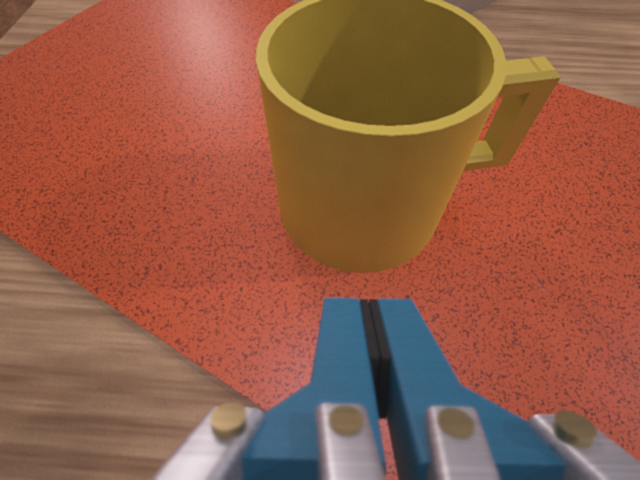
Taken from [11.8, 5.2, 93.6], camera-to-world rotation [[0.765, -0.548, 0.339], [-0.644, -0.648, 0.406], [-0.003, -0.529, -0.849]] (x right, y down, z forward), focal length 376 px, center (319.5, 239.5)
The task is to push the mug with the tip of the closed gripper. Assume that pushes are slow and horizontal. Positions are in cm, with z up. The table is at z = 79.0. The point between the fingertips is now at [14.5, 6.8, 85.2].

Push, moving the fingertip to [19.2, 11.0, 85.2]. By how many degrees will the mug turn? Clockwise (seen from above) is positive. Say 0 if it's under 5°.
0
